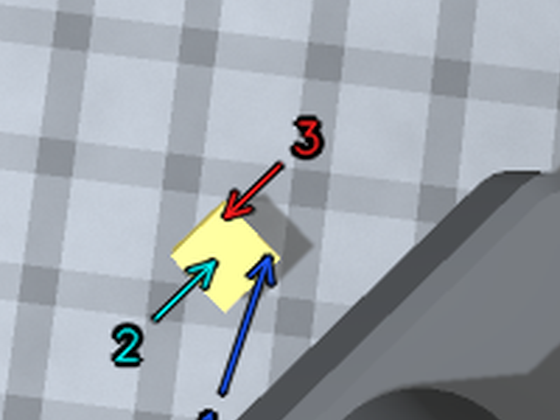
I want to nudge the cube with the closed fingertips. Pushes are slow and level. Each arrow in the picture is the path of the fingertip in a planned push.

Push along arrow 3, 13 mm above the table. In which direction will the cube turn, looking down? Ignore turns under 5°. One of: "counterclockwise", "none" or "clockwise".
counterclockwise
